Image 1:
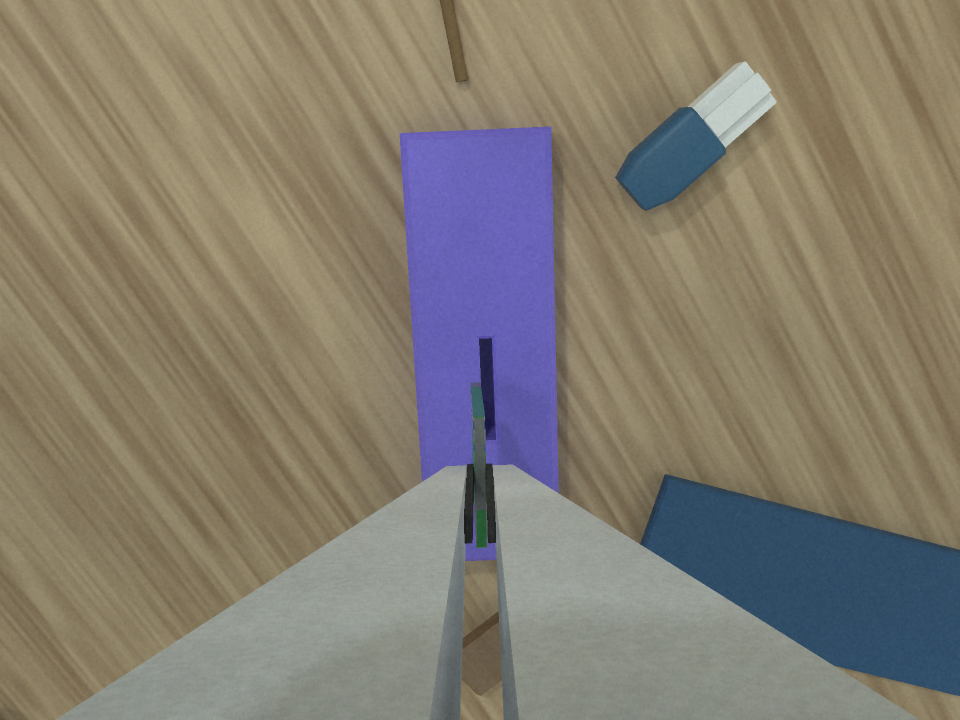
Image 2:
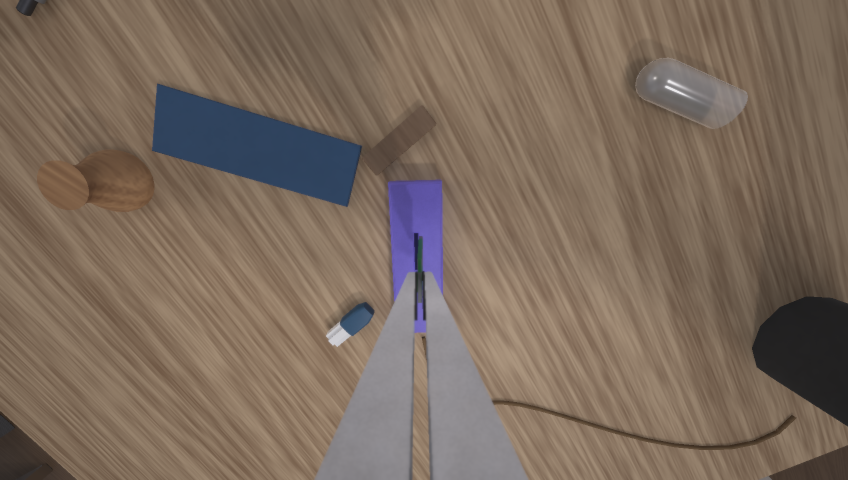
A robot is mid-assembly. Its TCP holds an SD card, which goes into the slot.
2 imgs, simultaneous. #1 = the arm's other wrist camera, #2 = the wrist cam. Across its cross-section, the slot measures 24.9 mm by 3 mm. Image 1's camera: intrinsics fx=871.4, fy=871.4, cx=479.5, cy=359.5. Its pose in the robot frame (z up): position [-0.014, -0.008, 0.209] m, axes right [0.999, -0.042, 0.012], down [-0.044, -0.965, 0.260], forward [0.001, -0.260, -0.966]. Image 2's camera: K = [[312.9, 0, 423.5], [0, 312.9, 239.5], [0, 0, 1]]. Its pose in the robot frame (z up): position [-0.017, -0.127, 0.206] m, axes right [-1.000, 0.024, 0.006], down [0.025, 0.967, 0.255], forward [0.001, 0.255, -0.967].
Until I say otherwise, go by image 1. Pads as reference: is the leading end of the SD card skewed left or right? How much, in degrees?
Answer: Left, 1°
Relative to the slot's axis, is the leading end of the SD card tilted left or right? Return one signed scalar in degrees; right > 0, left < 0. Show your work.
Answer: Leading end at (476, 437)
30 mm back along its center line: (480, 479)
If it were straight, that would be at (478, 496)
The difference has a component of 2.9 px right
At about 5.6 px/mm, that's 2.9 / 5.6 = 0.5 mm
Its back end leans asin(0.5 / 30) = 1° that way, so its leading end points left
Final answer: -1
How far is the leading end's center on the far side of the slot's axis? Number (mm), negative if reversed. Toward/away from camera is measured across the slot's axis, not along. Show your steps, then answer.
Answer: Image 1: leading end at (476, 437), slot at (487, 391)
Image 2: leading end at (421, 255), slot at (416, 252)
Let g be the gap along the axis, d the offset away from image 1's camera, and s the offset to the right in image 1
s ≈ -2.9 mm
In image 1 it looks 9.8 mm out along the axis: 0.29 g + 0.96 d + 0.02 s = 9.8
In image 2 it looks 1.7 mm out along the axis: 0.29 g - 0.95 d + 0.08 s = 1.7
Solving: g = 20.3 mm, d = 4.1 mm
Final answer: 4.1
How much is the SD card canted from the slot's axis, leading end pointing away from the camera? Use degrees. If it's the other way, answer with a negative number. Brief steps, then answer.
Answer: If it were straight, the SD card would be seen about 20° from end-on
It's seen about 14° from end-on
Its back end leans 20 - 14 = 6° toward the camera, so its leading end points away from the camera
Final answer: 6
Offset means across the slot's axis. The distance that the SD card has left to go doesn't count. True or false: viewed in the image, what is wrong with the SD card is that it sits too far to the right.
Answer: False
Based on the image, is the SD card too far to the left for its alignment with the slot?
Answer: Yes
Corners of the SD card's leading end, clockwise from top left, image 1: (470, 382), (480, 382), (482, 492), (473, 492)
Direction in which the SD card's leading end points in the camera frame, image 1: [-0.02, -0.16, 0.99]
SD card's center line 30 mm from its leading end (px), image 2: (419, 279)
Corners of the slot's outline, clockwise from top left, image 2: (413, 233), (418, 233), (419, 270), (414, 270)
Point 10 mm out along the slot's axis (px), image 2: (416, 256)
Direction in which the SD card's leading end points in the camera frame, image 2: [0.01, -0.35, 0.94]
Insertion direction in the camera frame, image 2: [-0.01, -0.25, 0.97]
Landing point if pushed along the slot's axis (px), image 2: (421, 245)
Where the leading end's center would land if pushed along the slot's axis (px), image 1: (476, 408)
